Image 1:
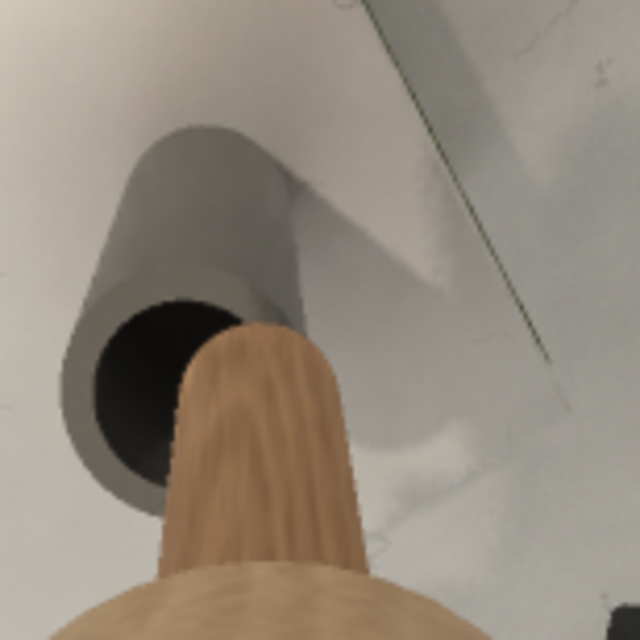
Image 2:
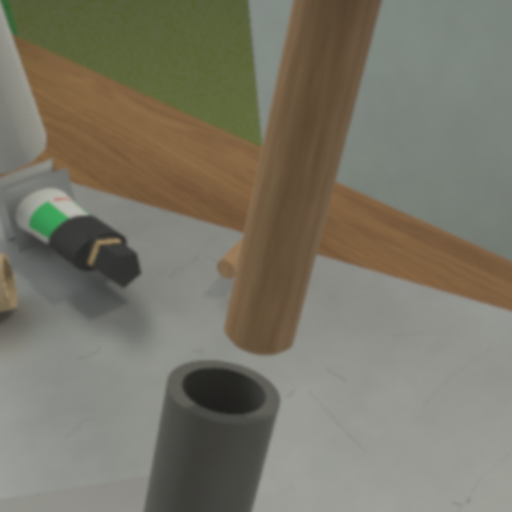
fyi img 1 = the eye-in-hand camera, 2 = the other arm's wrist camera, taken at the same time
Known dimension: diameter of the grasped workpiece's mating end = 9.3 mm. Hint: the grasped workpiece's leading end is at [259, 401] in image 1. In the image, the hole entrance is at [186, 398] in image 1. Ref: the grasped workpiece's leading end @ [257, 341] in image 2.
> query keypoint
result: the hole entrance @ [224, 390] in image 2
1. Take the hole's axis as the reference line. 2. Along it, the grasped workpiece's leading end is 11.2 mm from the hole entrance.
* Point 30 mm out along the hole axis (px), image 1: [168, 565]
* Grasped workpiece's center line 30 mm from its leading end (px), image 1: [263, 595]
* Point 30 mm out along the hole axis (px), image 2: [268, 190]
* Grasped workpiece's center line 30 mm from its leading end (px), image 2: [310, 116]
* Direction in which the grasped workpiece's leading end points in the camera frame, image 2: [-0.21, 0.87, 0.44]
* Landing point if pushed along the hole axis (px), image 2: [240, 411]
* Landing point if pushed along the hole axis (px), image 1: [258, 352]
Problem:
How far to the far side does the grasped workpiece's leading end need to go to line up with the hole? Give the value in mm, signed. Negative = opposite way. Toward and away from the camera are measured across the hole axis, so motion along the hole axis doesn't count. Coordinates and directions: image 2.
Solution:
4.6
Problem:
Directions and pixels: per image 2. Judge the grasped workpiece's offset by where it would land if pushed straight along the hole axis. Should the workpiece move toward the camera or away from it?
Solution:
away
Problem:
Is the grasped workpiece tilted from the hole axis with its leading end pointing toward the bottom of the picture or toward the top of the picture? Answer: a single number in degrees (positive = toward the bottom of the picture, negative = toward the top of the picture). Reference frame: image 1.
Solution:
0
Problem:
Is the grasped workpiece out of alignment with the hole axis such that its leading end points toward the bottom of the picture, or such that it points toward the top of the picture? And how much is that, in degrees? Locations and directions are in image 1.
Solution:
0°
